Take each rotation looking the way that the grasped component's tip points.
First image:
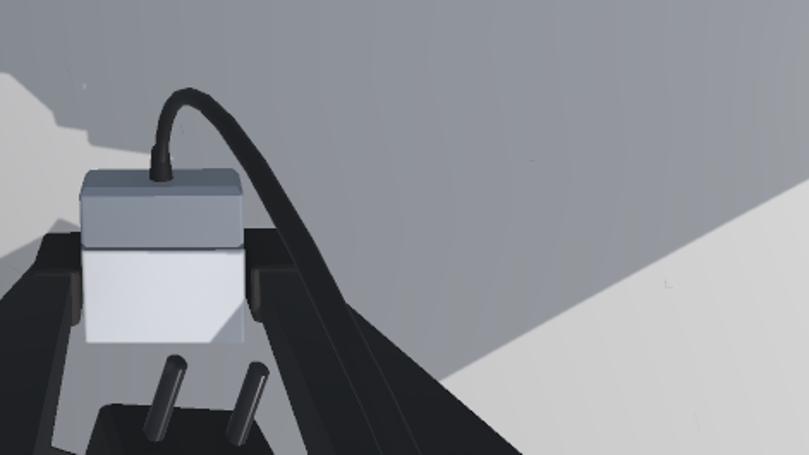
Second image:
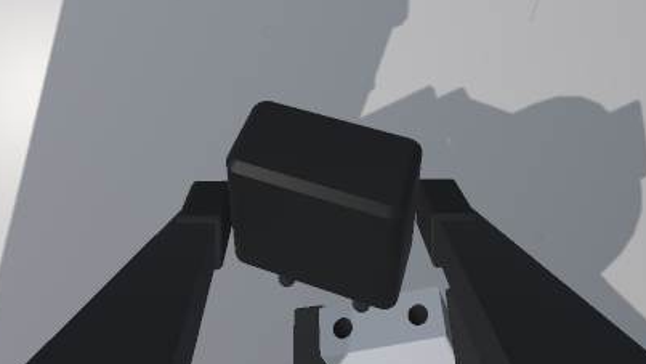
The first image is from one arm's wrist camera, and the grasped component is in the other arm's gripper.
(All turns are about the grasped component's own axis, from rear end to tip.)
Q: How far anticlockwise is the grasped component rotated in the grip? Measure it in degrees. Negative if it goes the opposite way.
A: -20
